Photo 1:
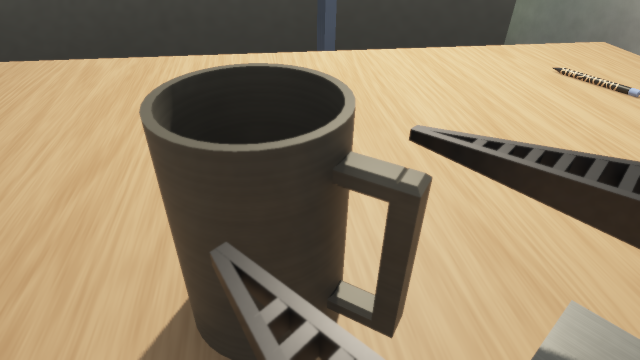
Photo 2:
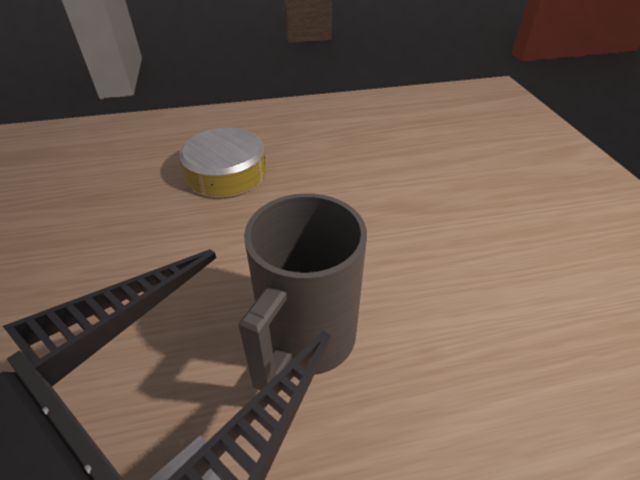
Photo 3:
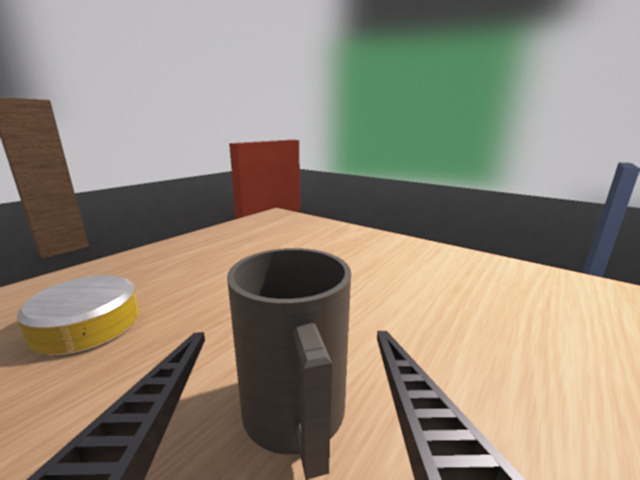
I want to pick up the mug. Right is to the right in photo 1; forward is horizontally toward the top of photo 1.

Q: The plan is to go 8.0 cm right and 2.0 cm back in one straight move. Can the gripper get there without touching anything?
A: Yes
